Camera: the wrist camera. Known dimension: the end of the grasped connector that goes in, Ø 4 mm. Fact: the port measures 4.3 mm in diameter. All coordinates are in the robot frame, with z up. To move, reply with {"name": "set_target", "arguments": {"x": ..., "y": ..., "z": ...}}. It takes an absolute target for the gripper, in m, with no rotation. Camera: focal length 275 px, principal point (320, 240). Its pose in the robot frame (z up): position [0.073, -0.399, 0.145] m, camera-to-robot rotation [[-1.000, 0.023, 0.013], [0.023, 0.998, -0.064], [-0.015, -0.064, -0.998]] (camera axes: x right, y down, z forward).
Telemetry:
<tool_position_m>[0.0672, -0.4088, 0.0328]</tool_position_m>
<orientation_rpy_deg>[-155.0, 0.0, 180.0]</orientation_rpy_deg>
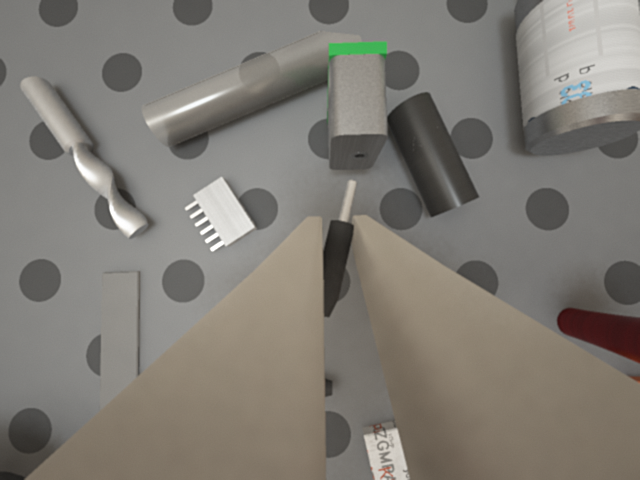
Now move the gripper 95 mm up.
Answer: {"name": "set_target", "arguments": {"x": 0.0672, "y": -0.4088, "z": 0.1278}}
